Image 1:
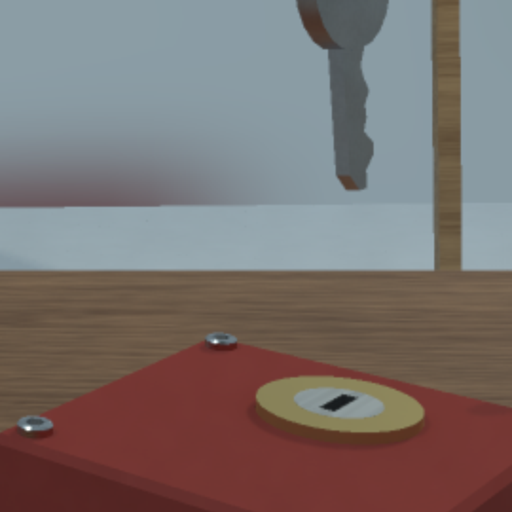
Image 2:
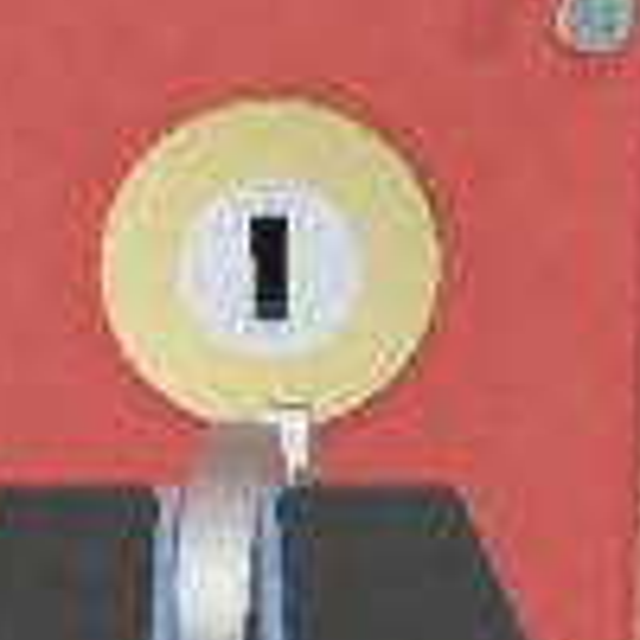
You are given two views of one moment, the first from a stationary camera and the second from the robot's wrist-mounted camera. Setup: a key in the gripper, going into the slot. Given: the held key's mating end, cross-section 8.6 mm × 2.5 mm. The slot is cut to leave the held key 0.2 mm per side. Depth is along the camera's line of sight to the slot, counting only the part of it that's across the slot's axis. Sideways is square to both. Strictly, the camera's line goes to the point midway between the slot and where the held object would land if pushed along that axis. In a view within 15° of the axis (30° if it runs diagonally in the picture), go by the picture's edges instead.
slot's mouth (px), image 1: (338, 402)
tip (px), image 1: (356, 189)
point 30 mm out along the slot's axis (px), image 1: (348, 231)
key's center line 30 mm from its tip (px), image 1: (345, 8)
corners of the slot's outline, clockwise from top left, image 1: (318, 407), (342, 394), (358, 398), (334, 412)
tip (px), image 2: (296, 435)
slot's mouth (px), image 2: (269, 269)
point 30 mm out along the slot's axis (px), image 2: (277, 393)
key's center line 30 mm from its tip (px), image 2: (247, 619)
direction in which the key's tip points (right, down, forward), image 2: [0.12, -0.42, 0.90]
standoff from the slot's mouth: 38 mm
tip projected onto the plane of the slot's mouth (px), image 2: (283, 273)
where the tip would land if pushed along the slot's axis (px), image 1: (344, 405)

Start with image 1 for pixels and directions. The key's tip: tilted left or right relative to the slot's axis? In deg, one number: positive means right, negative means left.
6

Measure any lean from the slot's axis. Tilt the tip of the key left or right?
Left

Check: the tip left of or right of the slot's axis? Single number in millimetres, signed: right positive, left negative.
1

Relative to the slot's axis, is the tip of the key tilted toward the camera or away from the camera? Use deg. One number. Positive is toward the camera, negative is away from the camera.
3

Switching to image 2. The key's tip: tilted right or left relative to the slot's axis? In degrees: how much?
right, 7°

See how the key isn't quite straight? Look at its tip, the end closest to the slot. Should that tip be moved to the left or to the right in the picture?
Left

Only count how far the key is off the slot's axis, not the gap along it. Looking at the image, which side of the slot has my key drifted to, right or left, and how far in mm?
Right, 1 mm

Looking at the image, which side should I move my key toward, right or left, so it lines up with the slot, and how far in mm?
Left, 1 mm
